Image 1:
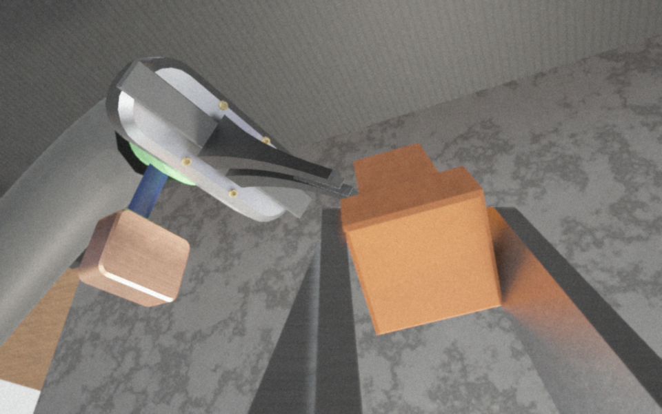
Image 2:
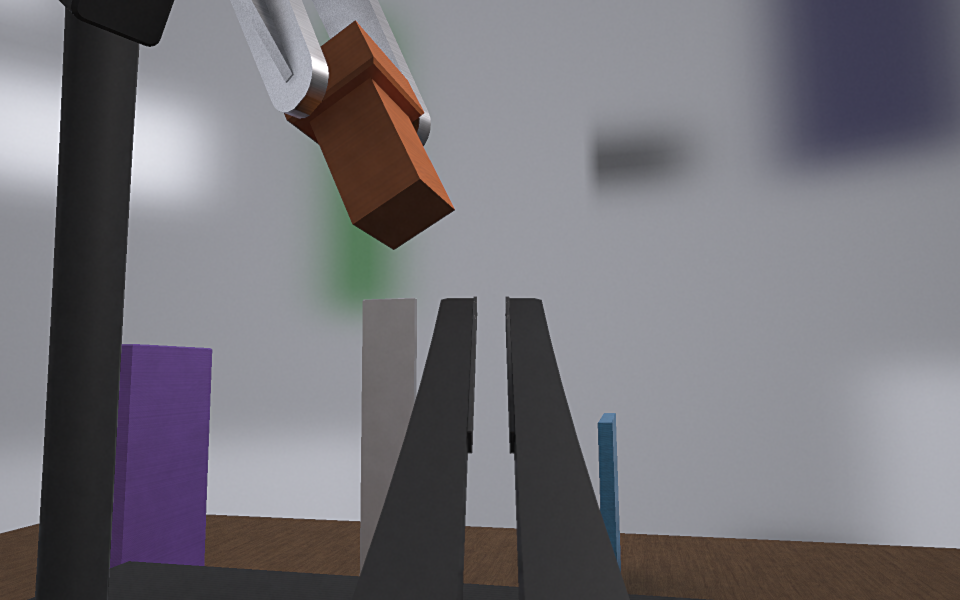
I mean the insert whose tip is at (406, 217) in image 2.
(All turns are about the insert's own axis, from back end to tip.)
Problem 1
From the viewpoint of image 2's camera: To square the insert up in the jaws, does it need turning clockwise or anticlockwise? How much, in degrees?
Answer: anticlockwise, 16°
